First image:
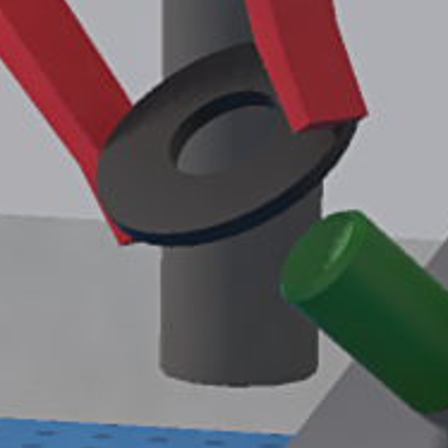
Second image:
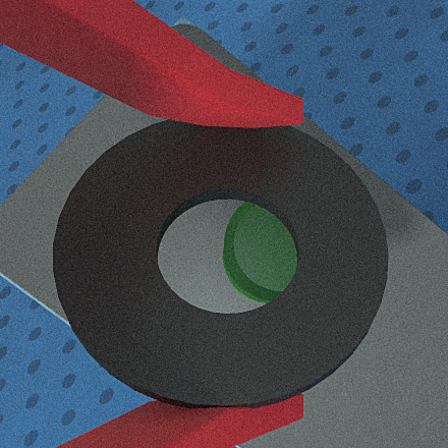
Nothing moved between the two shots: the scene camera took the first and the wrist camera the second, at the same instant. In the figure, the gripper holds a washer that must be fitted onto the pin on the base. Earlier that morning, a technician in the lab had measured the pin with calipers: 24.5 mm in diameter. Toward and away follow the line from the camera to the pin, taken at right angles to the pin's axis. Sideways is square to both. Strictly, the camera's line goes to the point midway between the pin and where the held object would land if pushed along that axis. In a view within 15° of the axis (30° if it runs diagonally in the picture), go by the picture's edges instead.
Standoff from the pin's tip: 25 mm
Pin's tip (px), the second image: (283, 244)
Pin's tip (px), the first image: (316, 249)
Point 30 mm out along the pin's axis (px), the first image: (216, 160)
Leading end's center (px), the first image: (232, 147)
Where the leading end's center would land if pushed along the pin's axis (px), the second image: (227, 265)
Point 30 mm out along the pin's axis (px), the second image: (294, 232)
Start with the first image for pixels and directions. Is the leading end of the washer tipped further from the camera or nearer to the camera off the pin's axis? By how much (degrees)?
14° further
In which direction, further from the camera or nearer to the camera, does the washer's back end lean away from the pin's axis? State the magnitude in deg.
14° nearer
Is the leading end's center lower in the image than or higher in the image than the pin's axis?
Higher
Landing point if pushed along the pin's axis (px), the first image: (313, 219)
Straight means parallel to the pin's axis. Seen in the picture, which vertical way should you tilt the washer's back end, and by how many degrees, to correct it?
Down, 15°
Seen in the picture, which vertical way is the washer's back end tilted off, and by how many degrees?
Up, 15°
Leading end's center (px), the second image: (229, 258)
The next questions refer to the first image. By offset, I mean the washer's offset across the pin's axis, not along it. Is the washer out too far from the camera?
Yes
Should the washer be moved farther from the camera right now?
No
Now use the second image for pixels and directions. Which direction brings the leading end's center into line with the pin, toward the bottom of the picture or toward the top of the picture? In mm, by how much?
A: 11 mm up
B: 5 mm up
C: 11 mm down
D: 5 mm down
B
